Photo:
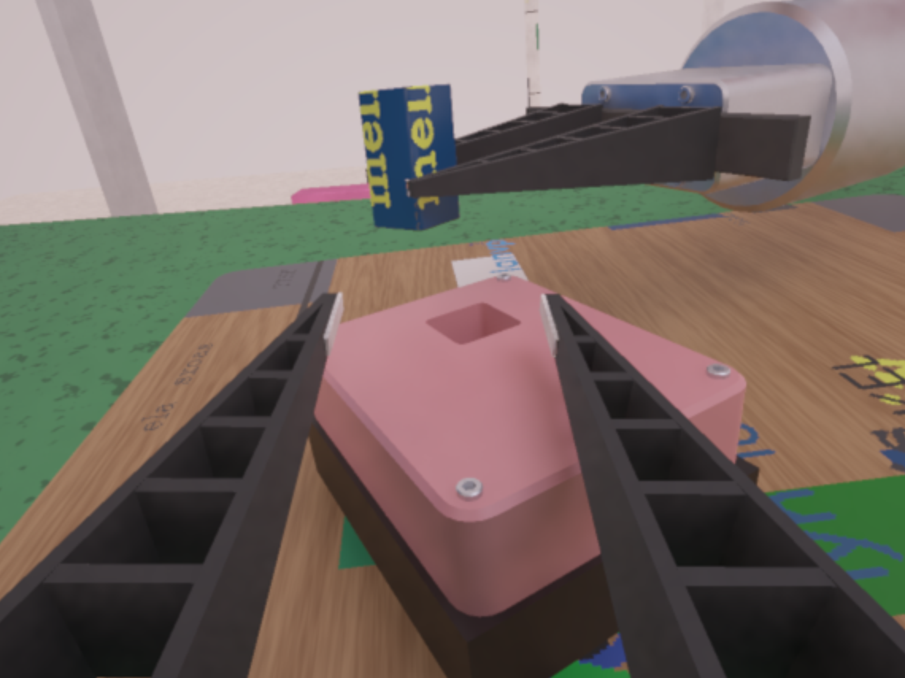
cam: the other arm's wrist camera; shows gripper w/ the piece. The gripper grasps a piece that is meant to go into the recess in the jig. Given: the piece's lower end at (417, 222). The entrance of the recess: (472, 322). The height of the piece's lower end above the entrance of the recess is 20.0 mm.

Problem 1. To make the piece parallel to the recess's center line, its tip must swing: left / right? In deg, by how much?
right, 1°
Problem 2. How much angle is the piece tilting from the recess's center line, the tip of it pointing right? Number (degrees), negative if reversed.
-1
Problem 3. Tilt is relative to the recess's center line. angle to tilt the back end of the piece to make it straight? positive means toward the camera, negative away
+4°
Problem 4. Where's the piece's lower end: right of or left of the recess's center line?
left
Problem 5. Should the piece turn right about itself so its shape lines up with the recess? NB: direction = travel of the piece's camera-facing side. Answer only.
no
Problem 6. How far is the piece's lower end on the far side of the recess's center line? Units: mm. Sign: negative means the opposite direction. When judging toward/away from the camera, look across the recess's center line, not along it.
26.3
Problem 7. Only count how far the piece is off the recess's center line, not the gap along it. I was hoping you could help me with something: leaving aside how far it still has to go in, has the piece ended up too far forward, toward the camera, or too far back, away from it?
back
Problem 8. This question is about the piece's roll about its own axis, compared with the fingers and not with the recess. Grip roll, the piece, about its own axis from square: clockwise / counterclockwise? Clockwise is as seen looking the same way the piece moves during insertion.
counterclockwise
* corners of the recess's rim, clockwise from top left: (422, 321), (483, 301), (524, 323), (460, 346)
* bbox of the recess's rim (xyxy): [422, 301, 524, 346]
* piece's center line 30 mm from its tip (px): (406, 106)
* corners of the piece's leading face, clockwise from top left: (371, 227), (413, 214), (462, 217), (421, 231)
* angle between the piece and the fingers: 88°
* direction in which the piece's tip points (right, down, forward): [0.08, 0.92, 0.38]
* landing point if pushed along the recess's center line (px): (425, 289)
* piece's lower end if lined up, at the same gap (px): (465, 245)
